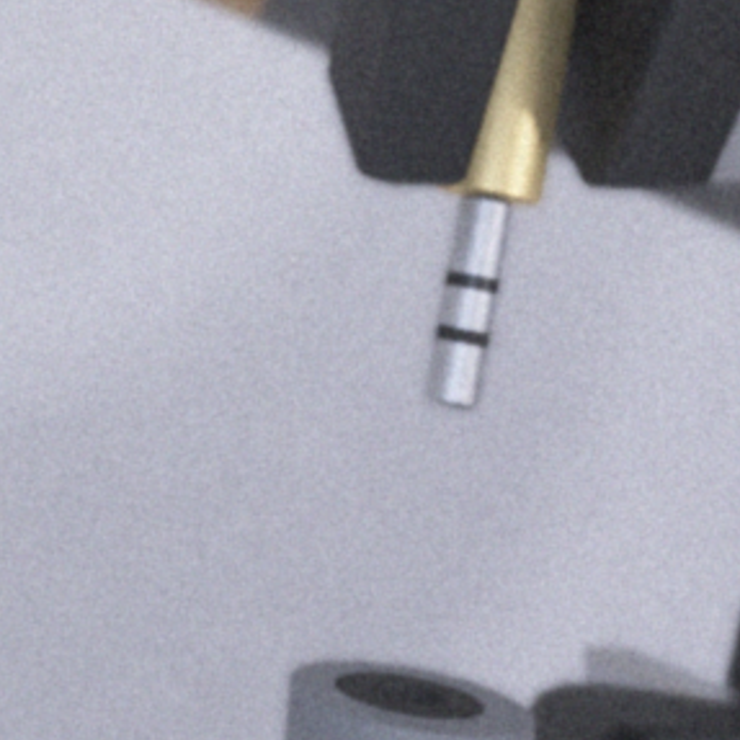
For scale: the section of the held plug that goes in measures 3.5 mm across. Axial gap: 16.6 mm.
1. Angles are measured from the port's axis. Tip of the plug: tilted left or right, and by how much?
Left by 6°

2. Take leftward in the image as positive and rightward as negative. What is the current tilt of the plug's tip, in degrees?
6°

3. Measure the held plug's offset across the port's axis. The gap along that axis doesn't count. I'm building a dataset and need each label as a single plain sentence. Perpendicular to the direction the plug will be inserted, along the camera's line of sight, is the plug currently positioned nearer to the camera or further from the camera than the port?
It is positioned further from the camera.

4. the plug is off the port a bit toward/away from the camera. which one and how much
away, 7 mm
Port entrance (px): (408, 695)
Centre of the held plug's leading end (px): (449, 407)
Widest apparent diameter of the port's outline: 76 px
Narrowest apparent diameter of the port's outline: 19 px
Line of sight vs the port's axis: 75°
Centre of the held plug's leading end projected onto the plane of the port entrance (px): (430, 670)
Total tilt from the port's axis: 6°
